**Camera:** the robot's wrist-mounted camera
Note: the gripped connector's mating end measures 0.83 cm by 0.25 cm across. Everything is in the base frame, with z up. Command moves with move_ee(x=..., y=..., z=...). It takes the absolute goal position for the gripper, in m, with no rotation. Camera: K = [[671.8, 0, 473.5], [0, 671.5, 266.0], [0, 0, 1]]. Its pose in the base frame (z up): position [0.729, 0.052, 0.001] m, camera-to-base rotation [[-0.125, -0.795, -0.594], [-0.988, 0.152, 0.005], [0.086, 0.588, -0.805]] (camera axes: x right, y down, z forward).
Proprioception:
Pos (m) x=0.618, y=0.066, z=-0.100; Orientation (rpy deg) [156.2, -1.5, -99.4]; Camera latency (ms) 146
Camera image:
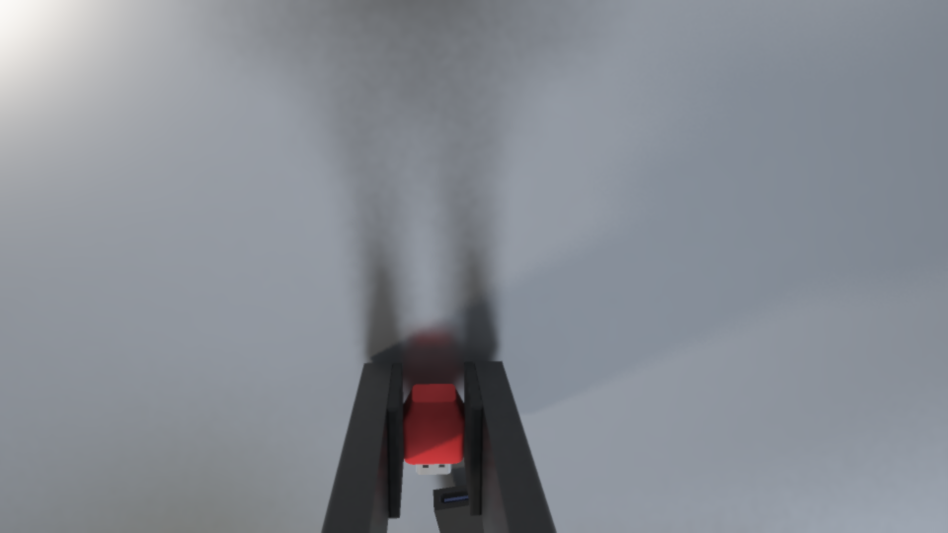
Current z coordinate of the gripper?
-0.100

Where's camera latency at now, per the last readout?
146 ms
